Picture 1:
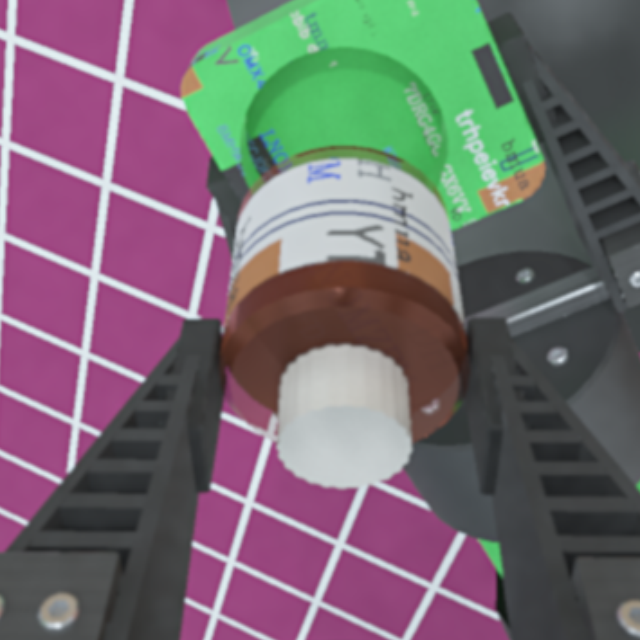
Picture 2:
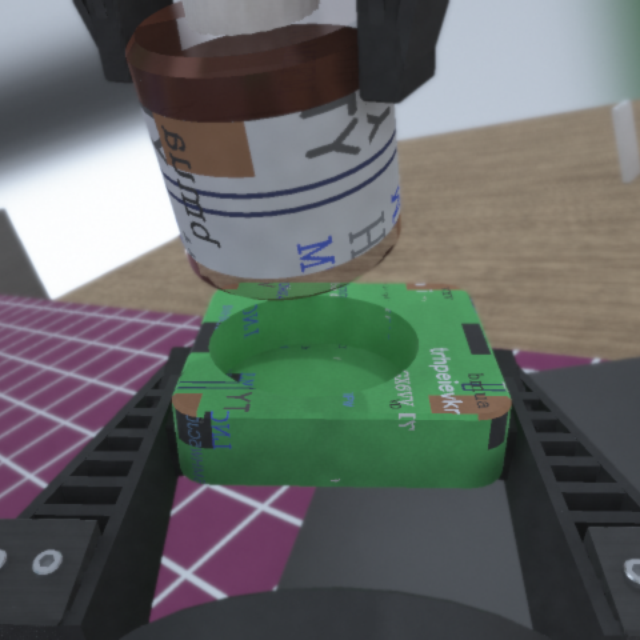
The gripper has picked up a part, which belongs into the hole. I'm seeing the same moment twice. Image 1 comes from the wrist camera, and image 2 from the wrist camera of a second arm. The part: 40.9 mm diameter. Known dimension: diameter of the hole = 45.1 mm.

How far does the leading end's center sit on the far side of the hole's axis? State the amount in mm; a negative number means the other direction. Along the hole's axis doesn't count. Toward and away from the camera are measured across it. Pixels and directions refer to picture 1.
6.9
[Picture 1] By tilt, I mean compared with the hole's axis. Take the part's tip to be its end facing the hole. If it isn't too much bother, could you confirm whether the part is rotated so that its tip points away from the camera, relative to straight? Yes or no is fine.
No
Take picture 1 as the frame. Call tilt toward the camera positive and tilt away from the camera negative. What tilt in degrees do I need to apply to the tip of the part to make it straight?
-15°
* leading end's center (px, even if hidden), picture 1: (343, 226)
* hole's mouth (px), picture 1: (343, 150)
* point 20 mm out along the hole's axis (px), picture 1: (343, 184)
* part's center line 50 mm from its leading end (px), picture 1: (344, 429)
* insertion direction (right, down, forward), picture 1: [0.04, -0.45, 0.89]
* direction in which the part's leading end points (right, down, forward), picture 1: [0.03, -0.66, 0.75]
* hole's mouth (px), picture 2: (314, 339)
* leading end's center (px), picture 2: (294, 239)
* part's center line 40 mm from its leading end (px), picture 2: (255, 24)
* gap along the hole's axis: 25.0 mm
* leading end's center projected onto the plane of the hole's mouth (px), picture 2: (297, 353)
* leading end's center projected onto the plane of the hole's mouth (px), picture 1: (342, 180)
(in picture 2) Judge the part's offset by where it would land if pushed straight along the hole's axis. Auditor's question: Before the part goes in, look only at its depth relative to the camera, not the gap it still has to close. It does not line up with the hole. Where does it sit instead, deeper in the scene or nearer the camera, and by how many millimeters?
Nearer the camera, 6.0 mm
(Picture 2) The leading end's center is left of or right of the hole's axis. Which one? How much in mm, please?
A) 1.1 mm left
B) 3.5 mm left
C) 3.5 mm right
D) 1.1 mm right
B
